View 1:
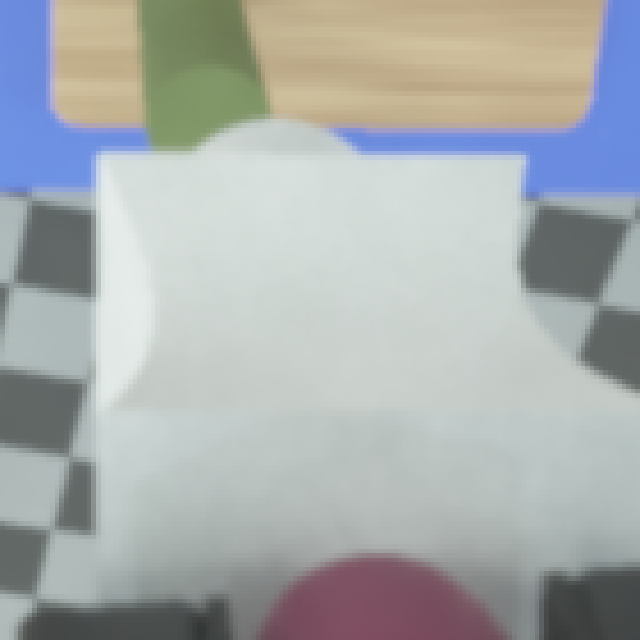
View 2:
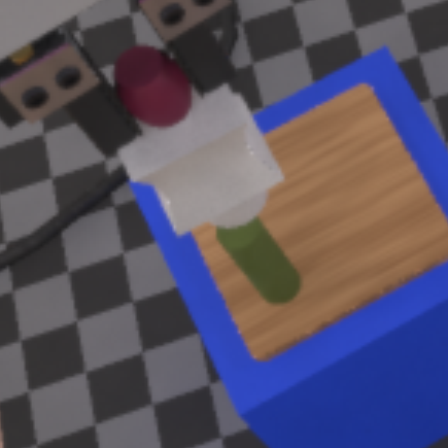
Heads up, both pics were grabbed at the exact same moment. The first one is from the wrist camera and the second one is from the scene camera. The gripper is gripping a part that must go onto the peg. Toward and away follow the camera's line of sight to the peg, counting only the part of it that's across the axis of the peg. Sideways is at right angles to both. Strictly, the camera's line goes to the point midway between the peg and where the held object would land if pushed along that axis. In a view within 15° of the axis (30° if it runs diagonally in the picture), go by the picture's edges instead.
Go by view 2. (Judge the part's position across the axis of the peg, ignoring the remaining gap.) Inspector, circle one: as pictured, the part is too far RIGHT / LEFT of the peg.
Right
